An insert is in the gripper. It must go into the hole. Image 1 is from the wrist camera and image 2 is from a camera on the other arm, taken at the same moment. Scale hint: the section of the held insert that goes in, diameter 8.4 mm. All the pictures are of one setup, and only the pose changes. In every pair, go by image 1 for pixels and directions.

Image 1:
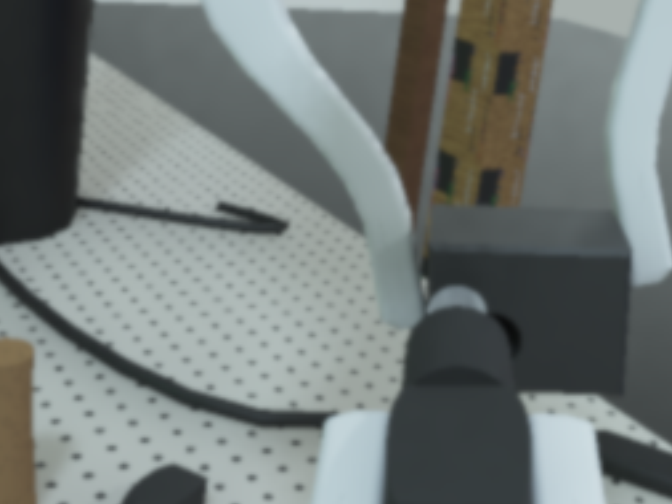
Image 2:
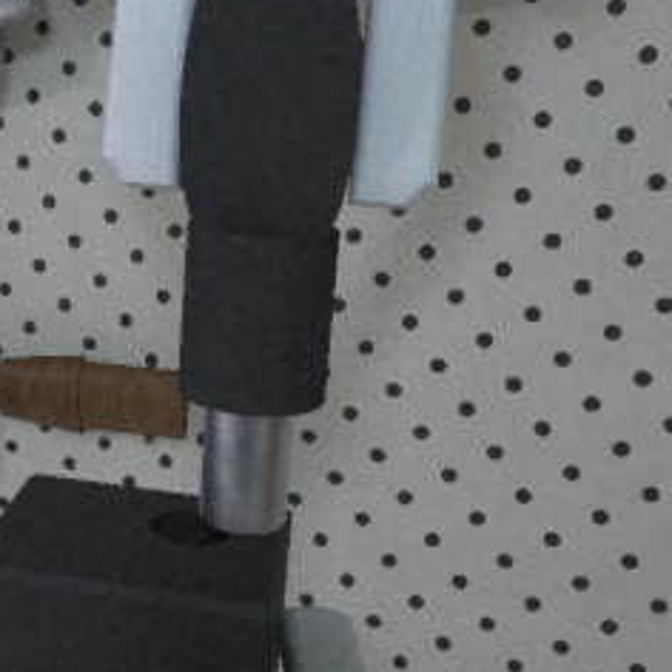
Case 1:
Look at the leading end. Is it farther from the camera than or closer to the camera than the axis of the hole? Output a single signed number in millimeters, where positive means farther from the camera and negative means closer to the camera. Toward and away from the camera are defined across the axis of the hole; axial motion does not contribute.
-7.0

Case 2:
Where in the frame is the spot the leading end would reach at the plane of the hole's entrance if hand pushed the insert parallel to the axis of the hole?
[456, 298]

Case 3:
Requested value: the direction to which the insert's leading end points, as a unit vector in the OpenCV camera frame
[0.00, -0.20, 0.98]

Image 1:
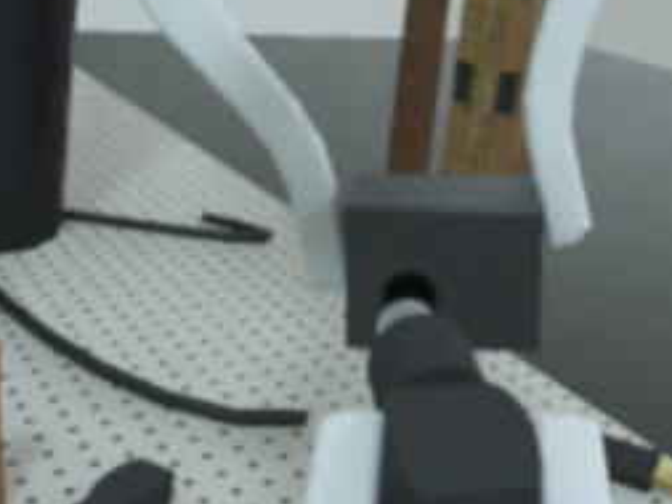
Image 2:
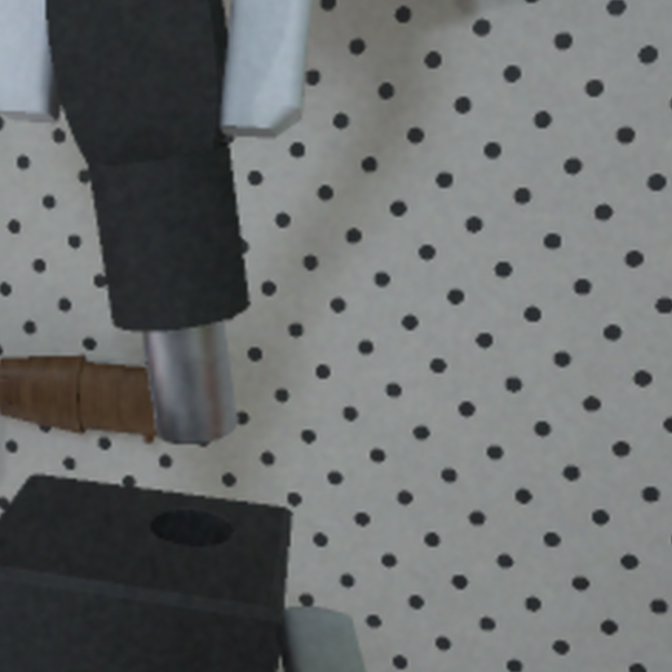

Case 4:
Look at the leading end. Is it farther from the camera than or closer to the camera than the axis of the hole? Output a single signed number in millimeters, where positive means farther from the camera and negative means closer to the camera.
-0.1

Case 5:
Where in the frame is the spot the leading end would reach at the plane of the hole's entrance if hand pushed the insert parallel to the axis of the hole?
[410, 299]

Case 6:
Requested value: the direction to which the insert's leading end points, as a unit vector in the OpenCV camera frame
[-0.19, -0.13, 0.97]
